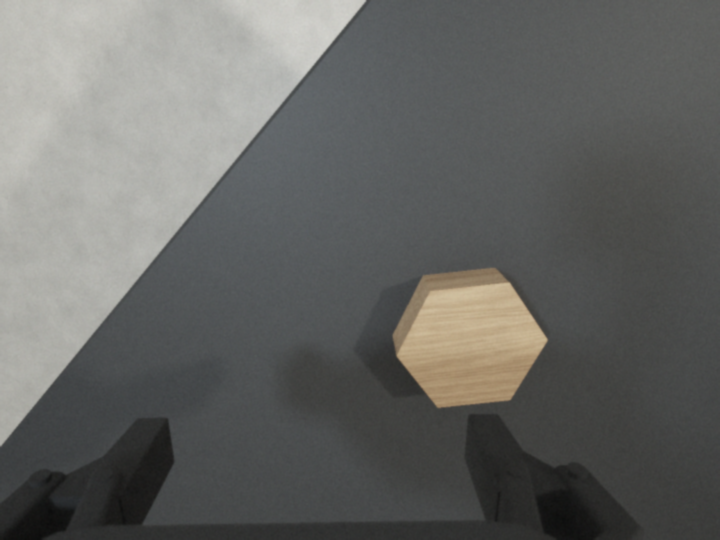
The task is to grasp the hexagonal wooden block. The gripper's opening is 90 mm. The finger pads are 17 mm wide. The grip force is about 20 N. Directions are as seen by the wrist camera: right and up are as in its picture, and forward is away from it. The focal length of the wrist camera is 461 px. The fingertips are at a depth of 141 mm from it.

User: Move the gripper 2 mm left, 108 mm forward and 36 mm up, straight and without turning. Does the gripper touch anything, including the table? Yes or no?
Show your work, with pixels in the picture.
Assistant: Path of the gripper's tip: (319, 439) to (333, 299)
Height above the table: 117 mm to 4 mm
After 94 mm, a finger hits the hexagonal wooden block at (421, 306).
Answer: Yes

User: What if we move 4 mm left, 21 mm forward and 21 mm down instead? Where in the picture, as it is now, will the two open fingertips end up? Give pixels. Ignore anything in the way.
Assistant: (184, 479) and (441, 475)

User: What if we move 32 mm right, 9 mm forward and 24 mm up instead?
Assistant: (282, 355) and (558, 353)
